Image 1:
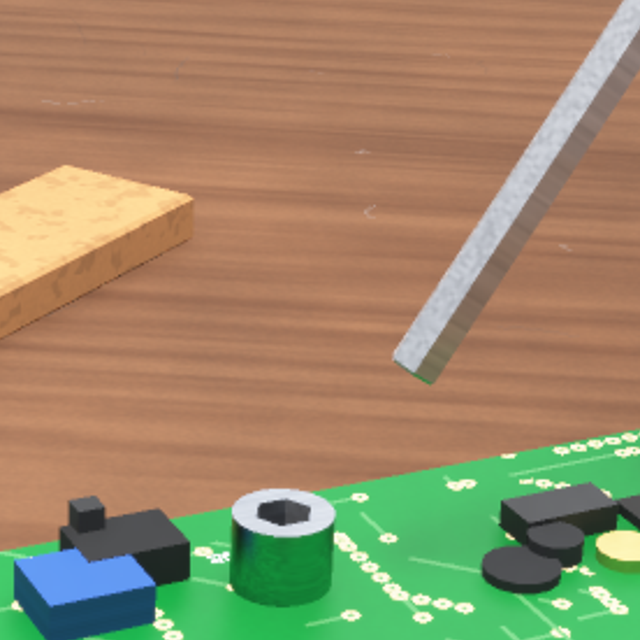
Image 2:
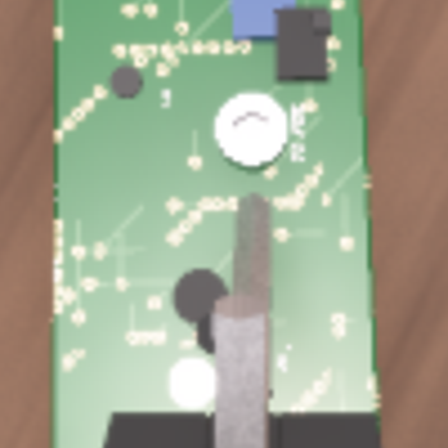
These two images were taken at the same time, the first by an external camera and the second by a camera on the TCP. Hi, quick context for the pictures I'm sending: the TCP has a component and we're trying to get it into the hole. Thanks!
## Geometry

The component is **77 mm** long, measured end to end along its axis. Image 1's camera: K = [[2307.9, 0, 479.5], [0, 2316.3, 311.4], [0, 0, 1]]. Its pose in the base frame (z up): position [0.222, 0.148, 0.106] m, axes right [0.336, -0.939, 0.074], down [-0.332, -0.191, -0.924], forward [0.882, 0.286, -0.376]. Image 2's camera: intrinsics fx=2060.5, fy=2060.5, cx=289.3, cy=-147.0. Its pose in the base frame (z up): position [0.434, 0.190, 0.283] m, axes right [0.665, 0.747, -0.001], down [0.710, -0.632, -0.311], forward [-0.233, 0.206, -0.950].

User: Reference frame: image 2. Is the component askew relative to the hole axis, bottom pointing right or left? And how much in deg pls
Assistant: 0°
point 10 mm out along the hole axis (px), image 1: (288, 410)
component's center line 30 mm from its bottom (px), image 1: (593, 93)
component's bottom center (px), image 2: (254, 208)
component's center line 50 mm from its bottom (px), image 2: (246, 422)
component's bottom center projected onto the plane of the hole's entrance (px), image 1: (403, 487)
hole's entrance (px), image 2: (251, 128)
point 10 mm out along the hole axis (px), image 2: (250, 114)
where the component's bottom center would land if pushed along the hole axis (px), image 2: (255, 222)
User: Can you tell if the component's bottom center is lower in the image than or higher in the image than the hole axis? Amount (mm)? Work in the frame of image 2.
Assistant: lower, 12 mm
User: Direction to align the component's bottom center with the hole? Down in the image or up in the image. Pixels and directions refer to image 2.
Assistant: up
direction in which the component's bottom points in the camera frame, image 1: [-0.55, 0.83, 0.05]
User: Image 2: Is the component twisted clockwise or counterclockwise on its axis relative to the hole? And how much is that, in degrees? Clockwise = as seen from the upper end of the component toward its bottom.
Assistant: clockwise, 2°
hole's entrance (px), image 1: (283, 512)
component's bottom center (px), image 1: (411, 372)
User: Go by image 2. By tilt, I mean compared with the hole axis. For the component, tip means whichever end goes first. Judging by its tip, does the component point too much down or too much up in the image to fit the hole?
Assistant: up
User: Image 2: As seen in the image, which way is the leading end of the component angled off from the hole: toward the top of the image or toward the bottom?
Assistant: top
